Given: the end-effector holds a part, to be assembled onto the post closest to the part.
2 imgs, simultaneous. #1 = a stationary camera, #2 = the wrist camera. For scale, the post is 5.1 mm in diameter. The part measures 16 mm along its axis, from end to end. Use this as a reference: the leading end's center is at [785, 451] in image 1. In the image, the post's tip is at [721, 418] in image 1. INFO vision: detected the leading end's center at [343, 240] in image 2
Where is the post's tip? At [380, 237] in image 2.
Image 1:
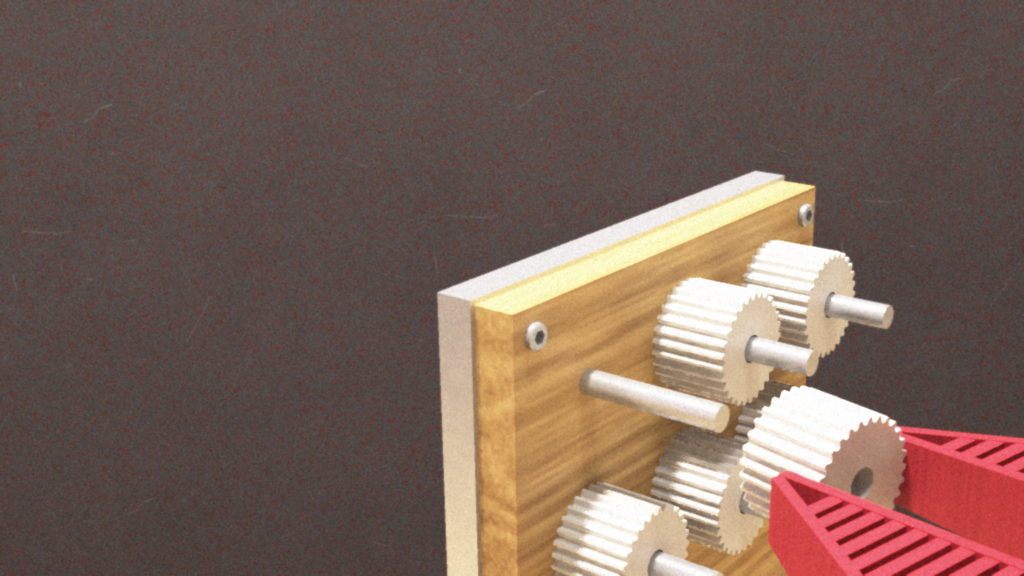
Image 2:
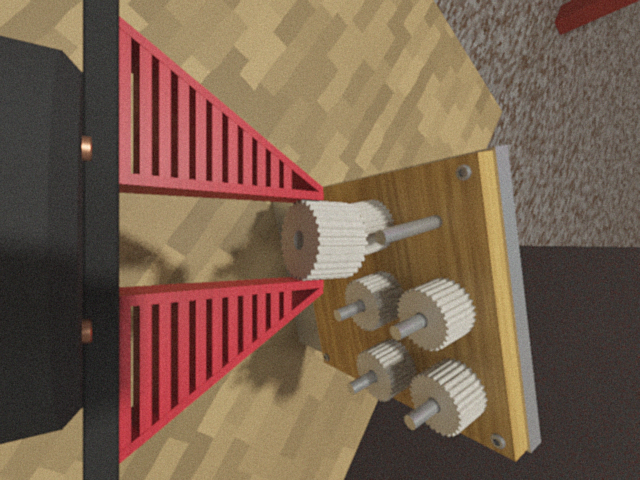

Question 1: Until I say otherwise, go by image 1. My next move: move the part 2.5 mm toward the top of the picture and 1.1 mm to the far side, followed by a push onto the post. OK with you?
No. Tilt the part's rear end 6.0° toward the top of the picture and 10.5° to the far side, pivoting on its leading end. Then make that move, and push it straight on.

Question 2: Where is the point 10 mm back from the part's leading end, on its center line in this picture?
[832, 471]

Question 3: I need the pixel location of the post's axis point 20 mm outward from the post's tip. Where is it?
[825, 447]

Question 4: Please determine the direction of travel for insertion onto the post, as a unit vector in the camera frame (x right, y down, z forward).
[-0.78, -0.18, 0.60]

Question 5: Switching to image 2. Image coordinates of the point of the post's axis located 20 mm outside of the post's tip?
[331, 251]

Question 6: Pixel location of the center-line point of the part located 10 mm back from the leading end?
[316, 240]

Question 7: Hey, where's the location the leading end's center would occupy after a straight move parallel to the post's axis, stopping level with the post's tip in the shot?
[375, 231]

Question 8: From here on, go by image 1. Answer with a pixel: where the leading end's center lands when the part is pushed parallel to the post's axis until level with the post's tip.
[715, 431]
